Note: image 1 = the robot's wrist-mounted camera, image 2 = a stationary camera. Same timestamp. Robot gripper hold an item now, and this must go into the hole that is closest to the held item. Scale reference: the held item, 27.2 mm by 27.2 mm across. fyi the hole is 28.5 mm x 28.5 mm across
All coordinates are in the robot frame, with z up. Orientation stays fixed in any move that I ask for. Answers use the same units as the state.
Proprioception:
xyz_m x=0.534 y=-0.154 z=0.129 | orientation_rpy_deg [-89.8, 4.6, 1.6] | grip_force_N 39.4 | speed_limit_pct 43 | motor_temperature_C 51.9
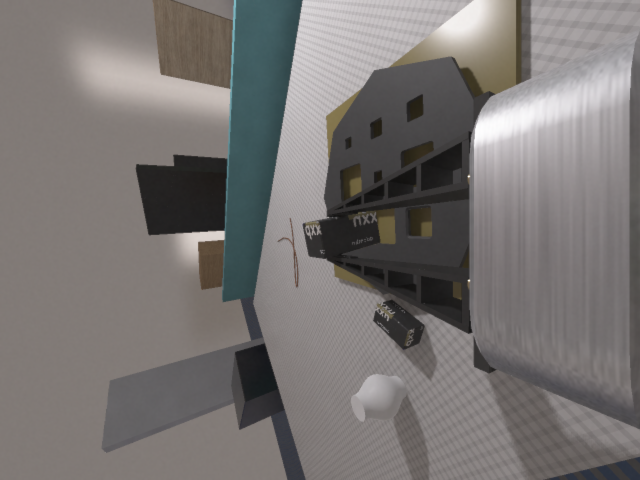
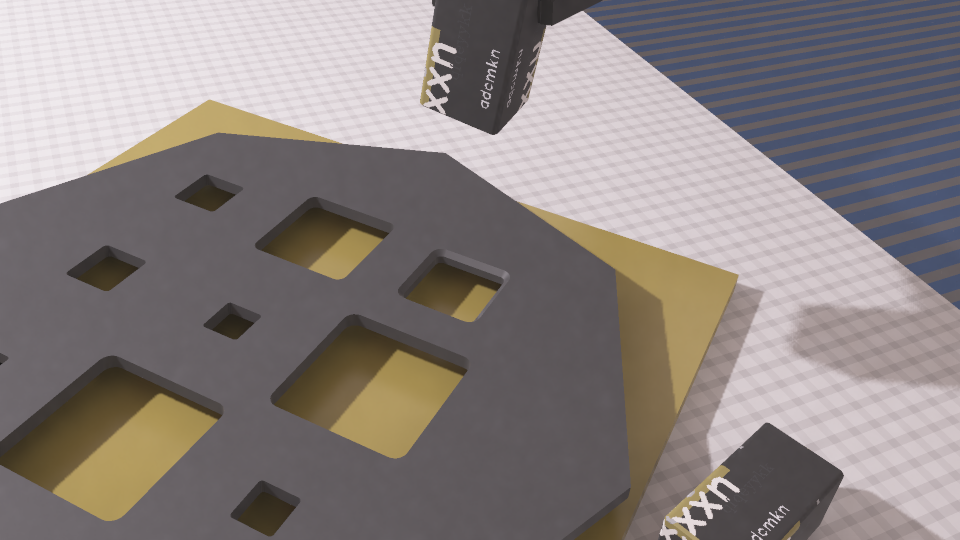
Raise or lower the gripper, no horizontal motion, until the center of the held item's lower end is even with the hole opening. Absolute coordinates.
x=0.534 y=-0.154 z=0.058
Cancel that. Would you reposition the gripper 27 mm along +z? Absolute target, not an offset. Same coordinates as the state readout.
x=0.534 y=-0.154 z=0.156
